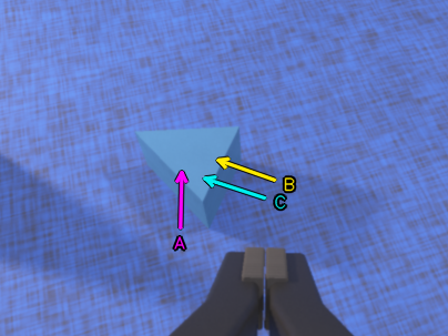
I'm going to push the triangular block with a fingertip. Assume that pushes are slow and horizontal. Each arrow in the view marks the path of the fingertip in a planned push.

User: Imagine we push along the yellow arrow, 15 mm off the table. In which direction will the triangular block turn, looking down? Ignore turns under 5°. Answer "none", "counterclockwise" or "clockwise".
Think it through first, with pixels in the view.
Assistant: The push goes from [274, 179] to [218, 160].
In the view, it goes mostly left.
The center of mass is at [195, 168]. Projected to the push's height, it's at [197, 173].
The push's line passes above the center of mass.
Pushing left, above the center of mass, turns it counterclockwise.
Answer: counterclockwise
